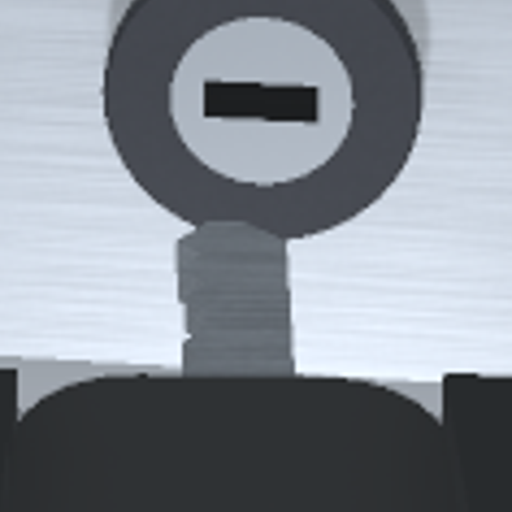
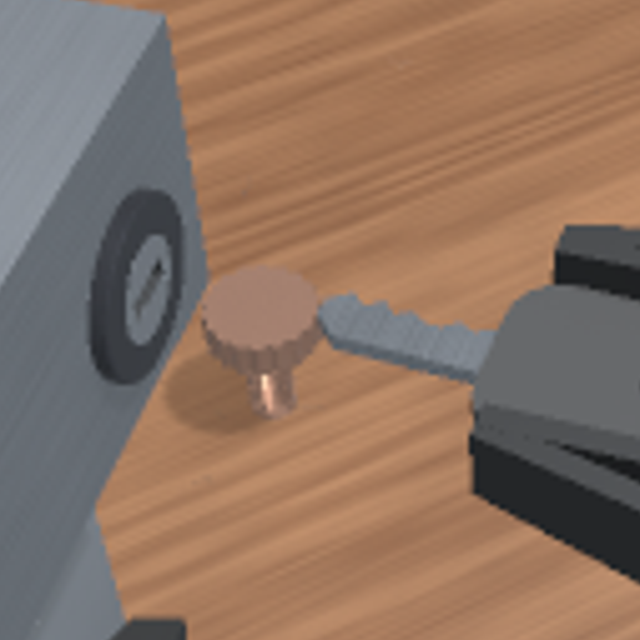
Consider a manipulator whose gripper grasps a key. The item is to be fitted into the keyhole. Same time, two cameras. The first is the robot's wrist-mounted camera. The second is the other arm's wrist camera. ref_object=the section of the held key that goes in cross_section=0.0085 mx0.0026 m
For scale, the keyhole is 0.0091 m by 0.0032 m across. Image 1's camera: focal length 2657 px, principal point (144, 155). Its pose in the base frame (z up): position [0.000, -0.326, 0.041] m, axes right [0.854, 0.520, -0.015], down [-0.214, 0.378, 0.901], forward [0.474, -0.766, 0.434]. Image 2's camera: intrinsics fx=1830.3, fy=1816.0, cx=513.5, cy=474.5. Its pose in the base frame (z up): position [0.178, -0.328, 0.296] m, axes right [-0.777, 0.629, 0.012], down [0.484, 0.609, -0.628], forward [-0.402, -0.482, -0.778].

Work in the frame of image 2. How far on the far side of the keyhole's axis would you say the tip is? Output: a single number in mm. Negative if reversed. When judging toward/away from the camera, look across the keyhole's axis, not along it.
0.5
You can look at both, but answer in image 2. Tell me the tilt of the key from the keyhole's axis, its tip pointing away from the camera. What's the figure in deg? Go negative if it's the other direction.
3.0
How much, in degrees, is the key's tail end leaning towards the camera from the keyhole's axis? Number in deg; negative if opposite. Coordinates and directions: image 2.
3.0
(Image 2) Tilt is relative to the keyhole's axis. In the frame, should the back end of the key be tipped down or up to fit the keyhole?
up
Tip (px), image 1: (225, 237)
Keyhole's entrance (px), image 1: (261, 101)
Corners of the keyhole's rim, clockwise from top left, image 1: (204, 80), (319, 86), (317, 123), (203, 117)
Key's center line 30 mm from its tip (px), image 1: (229, 462)
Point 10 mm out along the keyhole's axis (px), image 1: (254, 155)
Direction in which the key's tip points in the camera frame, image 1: [0.02, -0.43, 0.90]
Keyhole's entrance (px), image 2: (148, 289)
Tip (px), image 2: (322, 312)
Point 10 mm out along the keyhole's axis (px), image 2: (222, 303)
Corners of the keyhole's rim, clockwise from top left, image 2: (159, 256), (163, 274), (137, 322), (133, 305)
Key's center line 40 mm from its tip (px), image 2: (626, 389)
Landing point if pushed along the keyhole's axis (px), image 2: (151, 280)
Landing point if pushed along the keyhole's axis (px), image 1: (245, 106)
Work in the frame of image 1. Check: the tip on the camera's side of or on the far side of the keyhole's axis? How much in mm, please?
Far side, 0.6 mm
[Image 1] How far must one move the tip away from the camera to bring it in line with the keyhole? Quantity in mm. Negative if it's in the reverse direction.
-0.6
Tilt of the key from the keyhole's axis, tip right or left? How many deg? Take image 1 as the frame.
Left, 4.3 deg
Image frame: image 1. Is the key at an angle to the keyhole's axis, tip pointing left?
Yes
